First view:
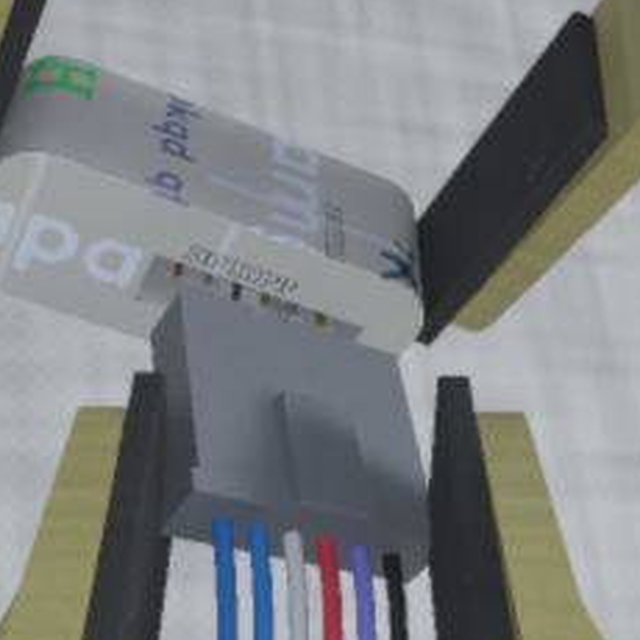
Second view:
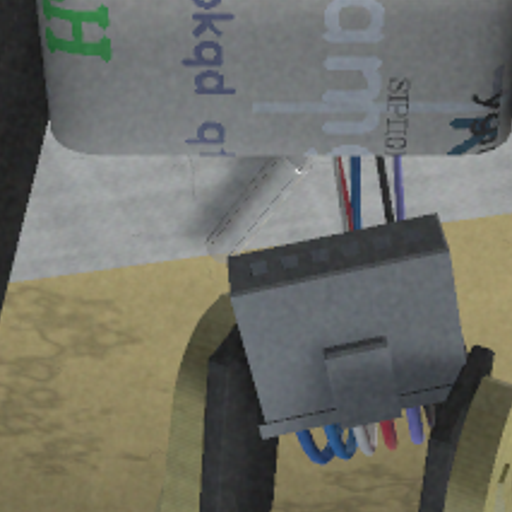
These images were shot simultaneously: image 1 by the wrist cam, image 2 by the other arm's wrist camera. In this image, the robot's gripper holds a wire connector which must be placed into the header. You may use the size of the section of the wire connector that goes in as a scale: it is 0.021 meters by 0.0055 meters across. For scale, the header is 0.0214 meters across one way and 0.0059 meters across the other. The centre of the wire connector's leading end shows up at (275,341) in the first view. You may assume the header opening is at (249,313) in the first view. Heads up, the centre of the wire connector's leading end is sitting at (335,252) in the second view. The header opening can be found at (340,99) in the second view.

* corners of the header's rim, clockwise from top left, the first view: (155,253), (364,328), (337,368), (133,298)
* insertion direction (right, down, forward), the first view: [0.03, -0.71, 0.70]
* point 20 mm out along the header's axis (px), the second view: (336,260)
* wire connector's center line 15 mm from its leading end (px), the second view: (358,360)
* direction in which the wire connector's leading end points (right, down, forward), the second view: [-0.18, -0.84, -0.50]
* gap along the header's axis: 1.21 cm
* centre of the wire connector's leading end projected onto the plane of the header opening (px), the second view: (338,147)
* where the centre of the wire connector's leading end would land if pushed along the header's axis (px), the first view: (278,251)

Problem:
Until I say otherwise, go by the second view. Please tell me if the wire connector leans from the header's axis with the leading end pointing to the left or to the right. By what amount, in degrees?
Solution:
left, 10.3°

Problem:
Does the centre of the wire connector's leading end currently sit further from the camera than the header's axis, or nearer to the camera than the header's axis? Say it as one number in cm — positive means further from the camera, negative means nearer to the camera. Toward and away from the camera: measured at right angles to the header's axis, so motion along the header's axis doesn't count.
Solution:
-0.80

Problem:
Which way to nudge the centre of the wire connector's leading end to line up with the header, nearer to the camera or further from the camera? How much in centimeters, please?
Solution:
further, 0.80 cm

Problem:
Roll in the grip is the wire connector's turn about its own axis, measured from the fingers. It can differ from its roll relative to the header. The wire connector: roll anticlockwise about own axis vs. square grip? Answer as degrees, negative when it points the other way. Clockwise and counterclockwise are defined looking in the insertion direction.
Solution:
-30.3

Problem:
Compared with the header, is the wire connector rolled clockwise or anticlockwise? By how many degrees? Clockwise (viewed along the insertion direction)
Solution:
clockwise, 5.5°

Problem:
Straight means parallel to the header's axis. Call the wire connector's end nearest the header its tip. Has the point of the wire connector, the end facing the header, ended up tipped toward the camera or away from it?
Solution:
Toward the camera

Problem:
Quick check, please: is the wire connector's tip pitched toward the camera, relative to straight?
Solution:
Yes
